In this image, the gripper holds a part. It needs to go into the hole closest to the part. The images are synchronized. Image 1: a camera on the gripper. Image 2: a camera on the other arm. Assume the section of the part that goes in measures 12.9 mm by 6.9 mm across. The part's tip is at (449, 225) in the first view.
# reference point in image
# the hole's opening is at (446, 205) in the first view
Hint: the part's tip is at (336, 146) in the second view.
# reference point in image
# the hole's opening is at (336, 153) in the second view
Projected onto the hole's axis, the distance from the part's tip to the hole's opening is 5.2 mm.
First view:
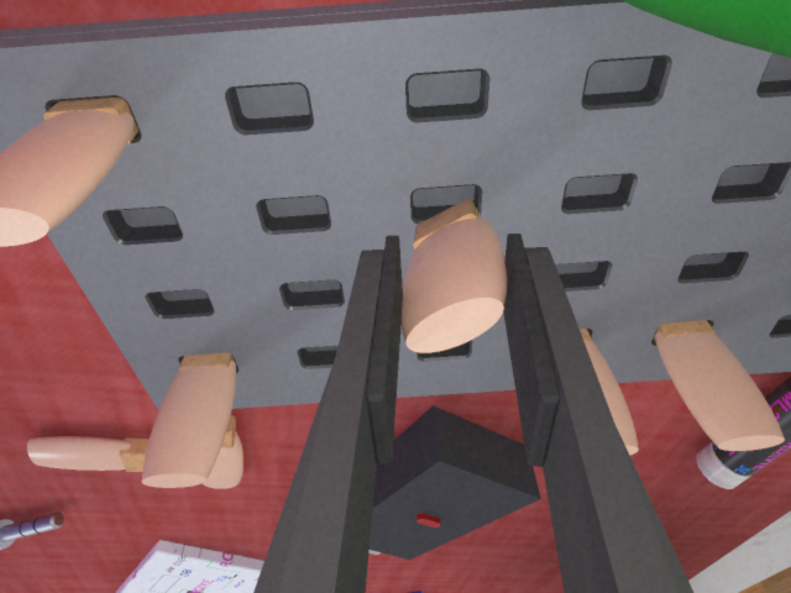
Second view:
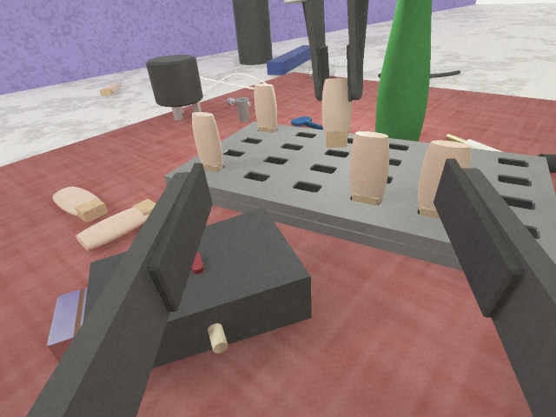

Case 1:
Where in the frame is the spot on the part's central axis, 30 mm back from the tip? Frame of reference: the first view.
(452, 292)
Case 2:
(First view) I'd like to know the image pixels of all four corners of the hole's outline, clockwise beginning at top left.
(412, 191), (479, 186), (477, 218), (414, 222)
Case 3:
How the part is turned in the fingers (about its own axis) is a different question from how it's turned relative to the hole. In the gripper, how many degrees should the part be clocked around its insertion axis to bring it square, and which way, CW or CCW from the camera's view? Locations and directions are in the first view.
28° CW
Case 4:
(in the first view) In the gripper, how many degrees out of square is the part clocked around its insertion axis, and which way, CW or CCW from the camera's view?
28° CCW
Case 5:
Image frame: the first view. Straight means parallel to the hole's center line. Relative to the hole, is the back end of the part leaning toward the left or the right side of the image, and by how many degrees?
Toward the left side, 3 degrees
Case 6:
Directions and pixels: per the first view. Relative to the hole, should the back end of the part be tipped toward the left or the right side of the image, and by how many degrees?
Toward the right side, 3 degrees
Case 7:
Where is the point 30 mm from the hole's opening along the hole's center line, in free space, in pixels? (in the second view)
(338, 106)
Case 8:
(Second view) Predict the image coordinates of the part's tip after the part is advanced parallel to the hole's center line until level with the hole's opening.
(336, 154)
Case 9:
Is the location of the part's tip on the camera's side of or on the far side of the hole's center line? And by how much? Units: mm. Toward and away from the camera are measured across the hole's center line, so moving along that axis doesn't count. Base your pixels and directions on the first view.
far side, 1.6 mm
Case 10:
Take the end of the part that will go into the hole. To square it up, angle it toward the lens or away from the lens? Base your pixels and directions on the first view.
Toward the lens
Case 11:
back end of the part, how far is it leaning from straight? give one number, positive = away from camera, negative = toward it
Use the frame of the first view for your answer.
-16°
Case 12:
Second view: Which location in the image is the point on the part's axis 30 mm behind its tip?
(337, 96)
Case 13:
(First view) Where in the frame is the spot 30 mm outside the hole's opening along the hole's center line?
(466, 302)
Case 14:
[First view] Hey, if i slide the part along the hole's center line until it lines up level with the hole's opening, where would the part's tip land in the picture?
(446, 211)
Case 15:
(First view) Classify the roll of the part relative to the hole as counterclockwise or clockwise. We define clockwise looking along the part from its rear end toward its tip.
counterclockwise
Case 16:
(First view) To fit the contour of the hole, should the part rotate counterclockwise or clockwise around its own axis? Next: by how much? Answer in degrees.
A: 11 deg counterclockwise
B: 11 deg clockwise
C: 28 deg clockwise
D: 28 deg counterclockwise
C
